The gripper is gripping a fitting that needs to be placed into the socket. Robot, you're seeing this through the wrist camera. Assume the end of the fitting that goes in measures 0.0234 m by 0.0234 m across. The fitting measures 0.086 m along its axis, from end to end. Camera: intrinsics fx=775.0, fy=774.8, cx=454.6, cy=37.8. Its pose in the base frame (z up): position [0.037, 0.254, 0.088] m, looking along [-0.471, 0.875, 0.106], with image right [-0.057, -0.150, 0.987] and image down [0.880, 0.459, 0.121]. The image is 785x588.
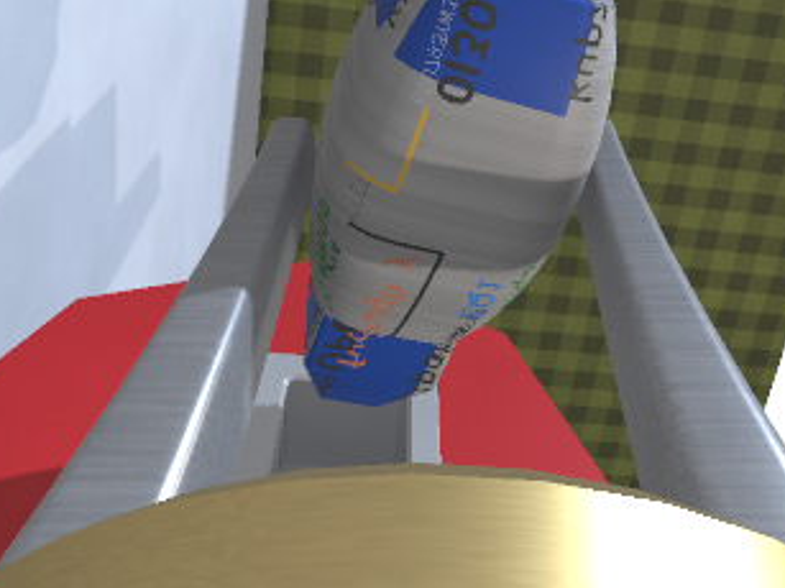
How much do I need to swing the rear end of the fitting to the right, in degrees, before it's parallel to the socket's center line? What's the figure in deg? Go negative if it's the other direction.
-11.5

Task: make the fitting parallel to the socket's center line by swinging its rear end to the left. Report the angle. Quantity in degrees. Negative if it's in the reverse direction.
11.5

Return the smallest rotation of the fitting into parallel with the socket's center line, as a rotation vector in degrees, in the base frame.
[9, -7, -1]

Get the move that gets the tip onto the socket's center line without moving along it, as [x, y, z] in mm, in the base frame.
[3.1, -2.7, 0.2]

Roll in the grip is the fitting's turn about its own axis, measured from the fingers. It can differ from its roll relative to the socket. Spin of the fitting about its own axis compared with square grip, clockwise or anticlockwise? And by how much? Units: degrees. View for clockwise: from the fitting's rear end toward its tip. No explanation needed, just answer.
Anticlockwise, 7.3°

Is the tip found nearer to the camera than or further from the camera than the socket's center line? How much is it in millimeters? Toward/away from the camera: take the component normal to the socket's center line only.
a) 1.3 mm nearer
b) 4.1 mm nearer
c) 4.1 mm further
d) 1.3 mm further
c

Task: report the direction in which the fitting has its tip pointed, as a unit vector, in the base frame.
[0.63, 0.75, -0.20]

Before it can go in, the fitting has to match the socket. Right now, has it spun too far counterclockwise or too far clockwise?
counterclockwise

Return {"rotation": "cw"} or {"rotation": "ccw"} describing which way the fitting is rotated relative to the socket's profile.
{"rotation": "ccw"}
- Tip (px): [349, 377]
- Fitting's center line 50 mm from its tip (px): [440, 156]
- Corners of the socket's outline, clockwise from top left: [288, 376], [407, 384], [407, 492], [268, 484]
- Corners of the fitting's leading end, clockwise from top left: [321, 349], [377, 359], [379, 407], [318, 397]
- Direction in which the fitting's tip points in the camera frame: [-0.35, 0.88, 0.34]

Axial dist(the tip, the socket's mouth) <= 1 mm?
No
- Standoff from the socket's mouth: 8.5 mm
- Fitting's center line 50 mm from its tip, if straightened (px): [380, 142]
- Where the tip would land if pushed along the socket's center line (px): [344, 412]
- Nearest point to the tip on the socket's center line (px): [348, 395]
